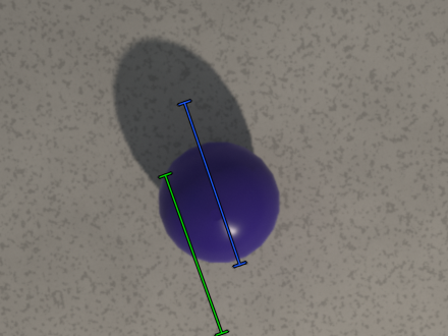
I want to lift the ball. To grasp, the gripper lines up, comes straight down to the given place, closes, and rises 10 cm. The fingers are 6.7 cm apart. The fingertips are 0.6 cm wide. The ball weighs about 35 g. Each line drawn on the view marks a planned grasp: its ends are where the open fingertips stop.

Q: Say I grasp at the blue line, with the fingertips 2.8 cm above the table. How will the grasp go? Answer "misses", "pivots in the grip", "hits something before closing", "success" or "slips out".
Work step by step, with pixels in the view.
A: Open fingertips: (184, 102) and (239, 264)
Way in: clear.
The fingers overlap it by 2.0 cm from their tips.
Width at the pads: 4.6 cm
Once gripped, the pads press on it about 10° from head-on.
Weight: about 35 g
Center of mass: (219, 202), 0.0 cm horizontally from the middle of where it's gripped
The pads can hold that.
Answer: success
